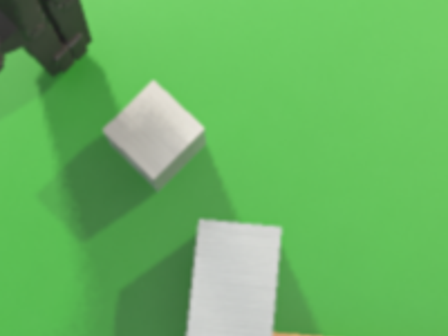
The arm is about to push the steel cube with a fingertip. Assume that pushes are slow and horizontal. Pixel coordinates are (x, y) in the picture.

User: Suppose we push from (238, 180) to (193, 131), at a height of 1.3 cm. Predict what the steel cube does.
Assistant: It slides, and turns counterclockwise by about 20° (seen from above).
